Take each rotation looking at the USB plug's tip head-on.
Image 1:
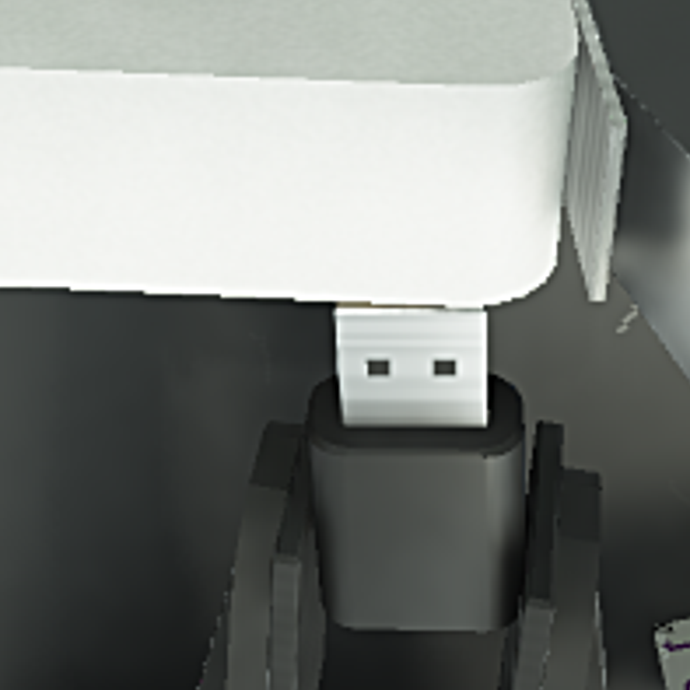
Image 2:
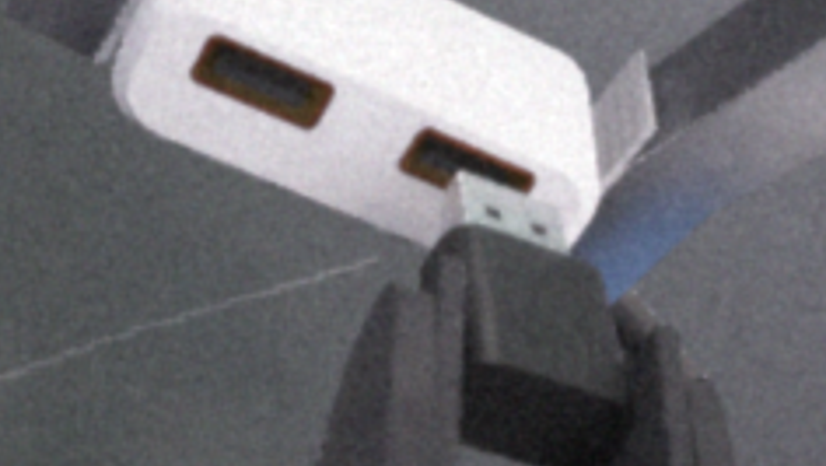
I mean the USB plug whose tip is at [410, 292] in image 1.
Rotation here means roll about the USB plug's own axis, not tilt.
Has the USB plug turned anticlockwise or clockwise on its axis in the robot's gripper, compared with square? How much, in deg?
6° anticlockwise
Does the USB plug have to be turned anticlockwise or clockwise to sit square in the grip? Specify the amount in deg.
6° clockwise
